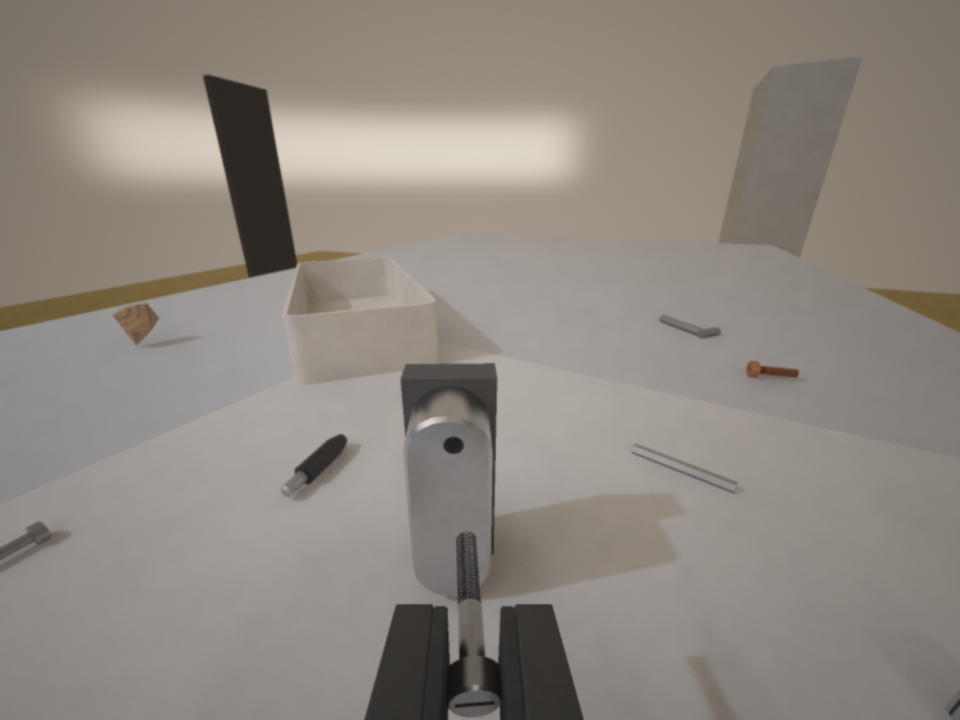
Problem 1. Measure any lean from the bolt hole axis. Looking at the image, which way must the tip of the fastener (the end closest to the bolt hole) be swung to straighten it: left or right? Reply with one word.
right

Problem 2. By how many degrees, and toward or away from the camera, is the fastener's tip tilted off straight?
3 degrees, toward the camera.

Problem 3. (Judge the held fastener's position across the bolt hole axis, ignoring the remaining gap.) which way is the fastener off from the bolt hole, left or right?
right

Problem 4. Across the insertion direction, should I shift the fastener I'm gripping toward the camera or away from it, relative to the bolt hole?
I should shift it toward the camera.

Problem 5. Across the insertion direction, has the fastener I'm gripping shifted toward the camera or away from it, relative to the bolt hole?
It has shifted away from the camera.

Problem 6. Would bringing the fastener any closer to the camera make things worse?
No
